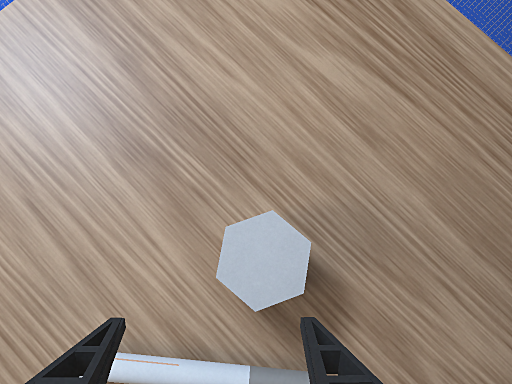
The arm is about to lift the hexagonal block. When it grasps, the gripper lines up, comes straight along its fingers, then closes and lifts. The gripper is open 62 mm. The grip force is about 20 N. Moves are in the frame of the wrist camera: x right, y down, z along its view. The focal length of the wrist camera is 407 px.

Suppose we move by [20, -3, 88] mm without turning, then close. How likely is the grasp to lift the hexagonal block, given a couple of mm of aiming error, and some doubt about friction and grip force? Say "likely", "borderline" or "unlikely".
likely

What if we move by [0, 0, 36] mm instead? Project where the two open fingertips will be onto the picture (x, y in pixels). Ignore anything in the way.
[151, 296] and [291, 296]

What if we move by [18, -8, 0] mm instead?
[176, 299] and [350, 299]

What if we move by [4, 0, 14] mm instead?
[147, 311] and [306, 310]

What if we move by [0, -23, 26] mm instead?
[145, 246] and [293, 246]
